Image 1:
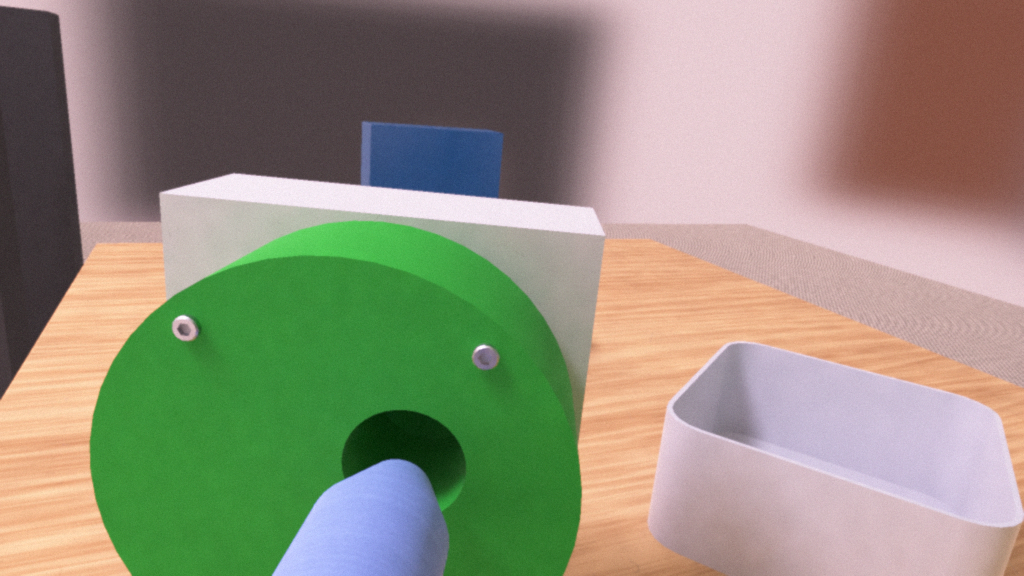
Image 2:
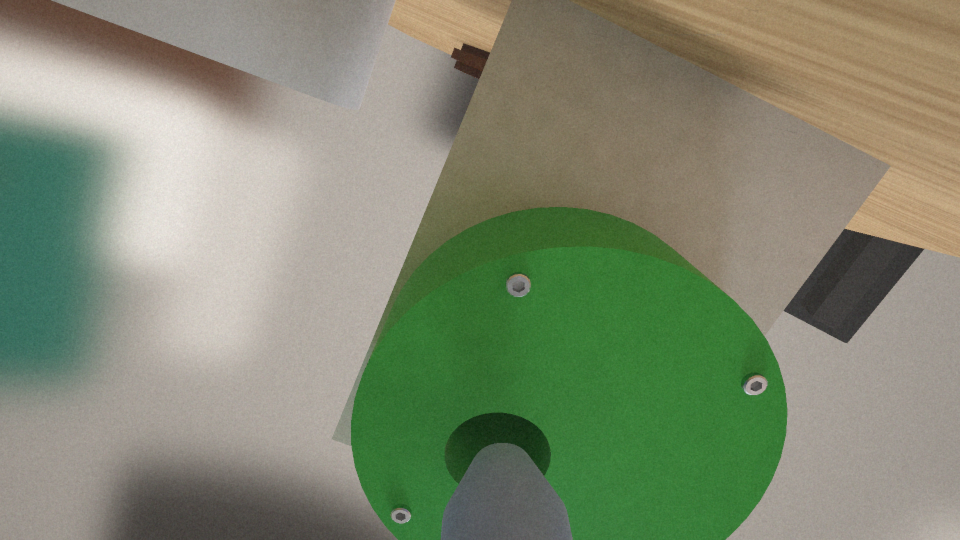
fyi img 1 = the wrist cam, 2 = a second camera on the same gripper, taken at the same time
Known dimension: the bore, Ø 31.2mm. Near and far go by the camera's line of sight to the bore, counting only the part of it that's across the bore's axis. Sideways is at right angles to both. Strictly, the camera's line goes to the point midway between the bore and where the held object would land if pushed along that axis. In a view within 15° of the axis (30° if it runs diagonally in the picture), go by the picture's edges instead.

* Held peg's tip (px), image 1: [397, 490]
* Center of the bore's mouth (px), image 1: [403, 466]
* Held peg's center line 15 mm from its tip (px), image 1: [382, 528]
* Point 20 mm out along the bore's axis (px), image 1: [385, 516]
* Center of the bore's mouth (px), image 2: [497, 456]
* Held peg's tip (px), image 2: [501, 466]
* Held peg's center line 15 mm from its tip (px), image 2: [504, 511]
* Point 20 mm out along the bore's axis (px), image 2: [499, 513]
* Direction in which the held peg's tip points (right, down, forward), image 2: [0.00, -0.37, 0.93]
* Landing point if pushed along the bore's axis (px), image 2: [501, 450]
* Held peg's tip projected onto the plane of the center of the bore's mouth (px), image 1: [403, 475]

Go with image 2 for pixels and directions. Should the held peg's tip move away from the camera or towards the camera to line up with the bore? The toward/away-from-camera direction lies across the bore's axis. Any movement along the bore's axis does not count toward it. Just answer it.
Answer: Away

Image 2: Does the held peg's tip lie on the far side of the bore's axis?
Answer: No

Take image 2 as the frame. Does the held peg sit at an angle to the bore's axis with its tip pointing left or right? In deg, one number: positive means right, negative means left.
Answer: -1

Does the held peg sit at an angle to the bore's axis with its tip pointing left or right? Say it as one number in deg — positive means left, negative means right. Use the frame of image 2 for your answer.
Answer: 1

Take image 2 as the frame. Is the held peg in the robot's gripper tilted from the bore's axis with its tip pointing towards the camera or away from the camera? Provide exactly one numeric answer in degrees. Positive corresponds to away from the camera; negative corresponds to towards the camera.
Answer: -1

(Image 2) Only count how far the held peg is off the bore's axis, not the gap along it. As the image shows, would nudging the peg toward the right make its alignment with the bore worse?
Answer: Yes
